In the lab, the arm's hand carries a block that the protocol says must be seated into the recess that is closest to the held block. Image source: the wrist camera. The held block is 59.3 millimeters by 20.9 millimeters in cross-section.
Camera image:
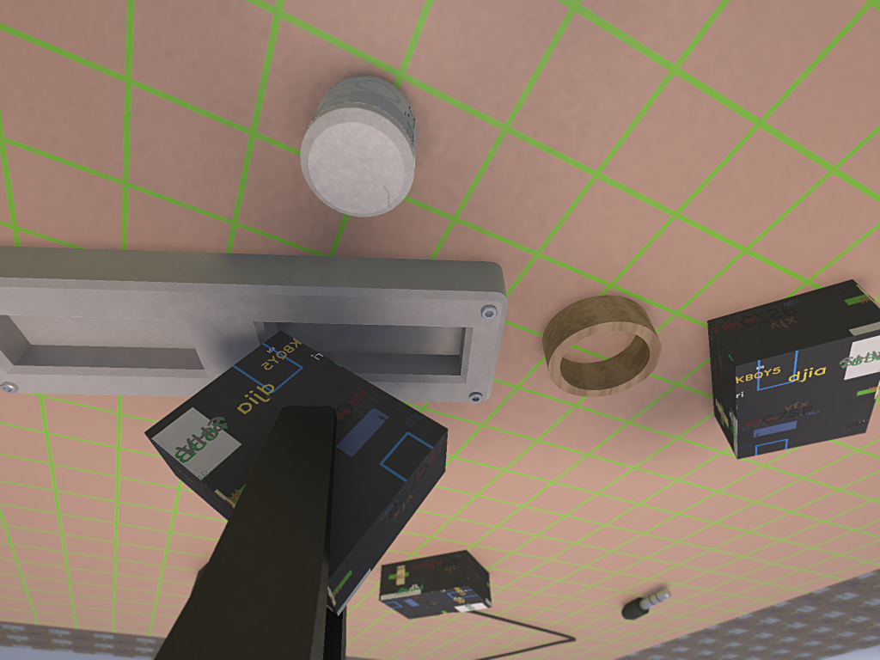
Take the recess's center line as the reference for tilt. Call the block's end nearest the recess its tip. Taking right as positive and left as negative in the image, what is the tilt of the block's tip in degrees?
34°
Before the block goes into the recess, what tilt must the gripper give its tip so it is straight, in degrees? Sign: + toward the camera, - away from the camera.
-8°
